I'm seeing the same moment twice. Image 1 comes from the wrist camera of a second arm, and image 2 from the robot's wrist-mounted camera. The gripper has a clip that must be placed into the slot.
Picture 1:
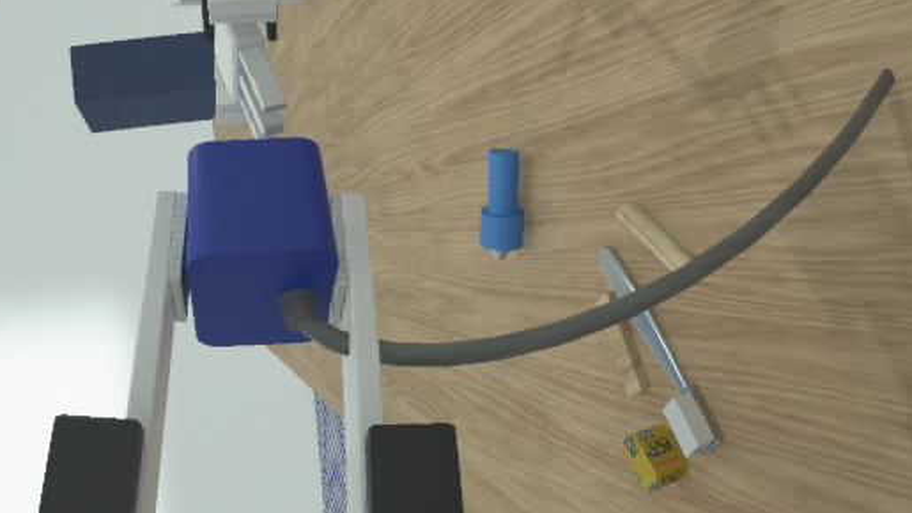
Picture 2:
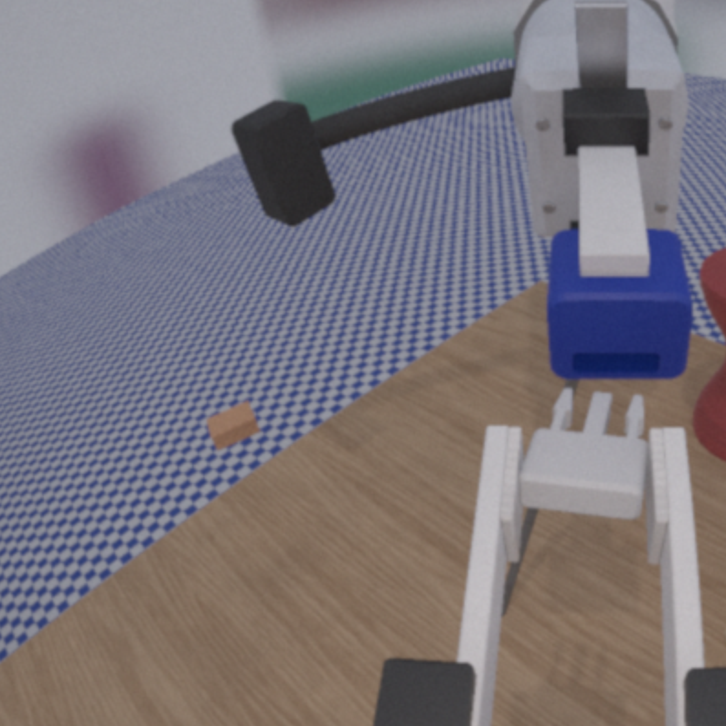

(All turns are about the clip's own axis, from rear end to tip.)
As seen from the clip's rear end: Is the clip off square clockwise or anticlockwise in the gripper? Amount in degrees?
clockwise, 1°
